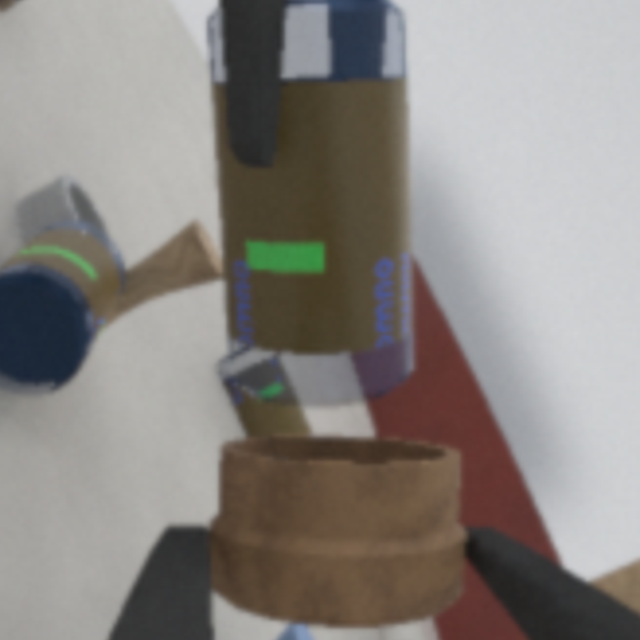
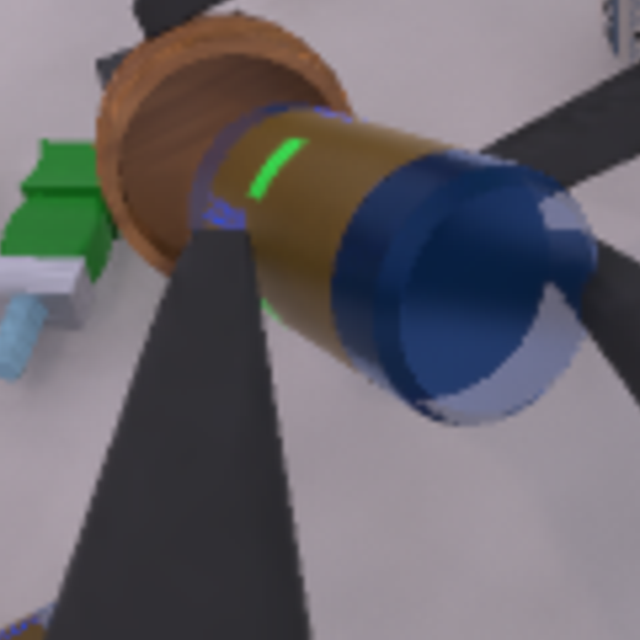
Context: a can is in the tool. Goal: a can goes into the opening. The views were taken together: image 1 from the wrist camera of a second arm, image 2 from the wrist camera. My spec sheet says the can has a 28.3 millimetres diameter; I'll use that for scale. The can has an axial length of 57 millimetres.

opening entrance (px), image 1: x=340, y=448
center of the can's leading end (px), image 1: x=320, y=379
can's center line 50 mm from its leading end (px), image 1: x=307, y=51
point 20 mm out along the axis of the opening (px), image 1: x=344, y=323
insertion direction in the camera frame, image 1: [-0.01, 0.99, 0.13]
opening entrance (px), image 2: x=234, y=168
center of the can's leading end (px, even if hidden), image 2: x=277, y=200
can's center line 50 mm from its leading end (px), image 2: x=464, y=285
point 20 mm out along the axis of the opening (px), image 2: x=247, y=202
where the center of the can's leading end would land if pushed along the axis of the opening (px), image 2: x=268, y=181
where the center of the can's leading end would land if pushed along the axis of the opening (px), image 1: x=318, y=451
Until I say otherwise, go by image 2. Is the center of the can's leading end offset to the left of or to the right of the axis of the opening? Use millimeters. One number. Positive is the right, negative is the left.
5.2
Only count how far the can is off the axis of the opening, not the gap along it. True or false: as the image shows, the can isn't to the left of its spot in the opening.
True
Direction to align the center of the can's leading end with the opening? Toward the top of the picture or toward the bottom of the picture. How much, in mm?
up, 2.1 mm
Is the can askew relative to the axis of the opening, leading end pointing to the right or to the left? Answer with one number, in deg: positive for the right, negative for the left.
-17
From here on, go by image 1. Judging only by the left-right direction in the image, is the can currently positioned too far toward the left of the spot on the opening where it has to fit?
Yes
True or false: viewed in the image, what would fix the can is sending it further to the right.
True
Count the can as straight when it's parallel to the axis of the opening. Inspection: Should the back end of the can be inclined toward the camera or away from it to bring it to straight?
The back end should be inclined 17° away from the camera.
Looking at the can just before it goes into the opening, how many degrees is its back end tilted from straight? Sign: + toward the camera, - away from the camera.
+17°
